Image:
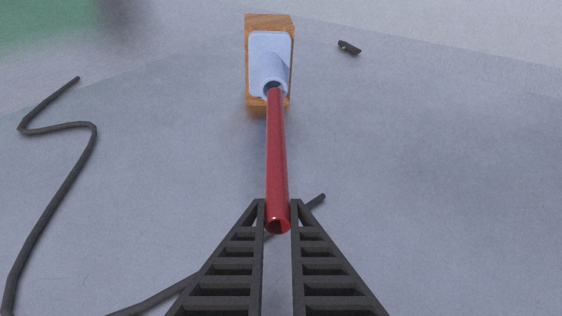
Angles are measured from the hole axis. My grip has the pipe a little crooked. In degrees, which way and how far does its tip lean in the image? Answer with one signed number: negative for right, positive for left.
-3.7°
